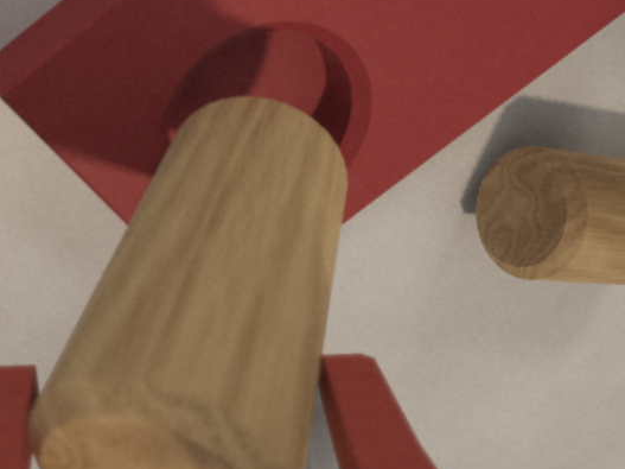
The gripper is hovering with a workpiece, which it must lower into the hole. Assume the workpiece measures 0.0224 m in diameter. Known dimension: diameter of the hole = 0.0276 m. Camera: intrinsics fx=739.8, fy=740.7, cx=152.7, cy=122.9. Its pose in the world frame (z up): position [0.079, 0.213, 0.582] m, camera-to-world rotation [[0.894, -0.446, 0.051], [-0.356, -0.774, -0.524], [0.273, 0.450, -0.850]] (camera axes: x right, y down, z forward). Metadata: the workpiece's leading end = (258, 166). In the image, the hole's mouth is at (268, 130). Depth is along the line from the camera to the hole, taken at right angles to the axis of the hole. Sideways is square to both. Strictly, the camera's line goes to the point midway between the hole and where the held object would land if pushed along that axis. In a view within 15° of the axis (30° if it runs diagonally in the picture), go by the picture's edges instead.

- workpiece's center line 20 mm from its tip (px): (223, 271)
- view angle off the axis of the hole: 37°
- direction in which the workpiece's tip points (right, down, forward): [0.30, -0.51, 0.81]
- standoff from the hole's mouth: 7.7 mm
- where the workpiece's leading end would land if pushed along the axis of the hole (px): (235, 137)

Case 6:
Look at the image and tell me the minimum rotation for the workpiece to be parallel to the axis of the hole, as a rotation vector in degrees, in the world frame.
[8, 32, 0]

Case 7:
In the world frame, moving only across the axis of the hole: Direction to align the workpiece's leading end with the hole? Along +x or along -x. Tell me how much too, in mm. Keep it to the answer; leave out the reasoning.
4.6 mm +x

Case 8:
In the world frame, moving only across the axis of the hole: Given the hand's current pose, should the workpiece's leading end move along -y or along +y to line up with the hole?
-y

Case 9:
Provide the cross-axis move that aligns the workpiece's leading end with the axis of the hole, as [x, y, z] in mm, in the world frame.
[4.6, -1.3, 0.0]

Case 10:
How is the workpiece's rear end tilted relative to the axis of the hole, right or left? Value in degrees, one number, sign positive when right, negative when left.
-28

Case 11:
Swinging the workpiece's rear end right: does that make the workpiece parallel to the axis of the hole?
yes

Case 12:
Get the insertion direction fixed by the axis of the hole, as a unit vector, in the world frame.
[0.00, 0.00, -1.00]
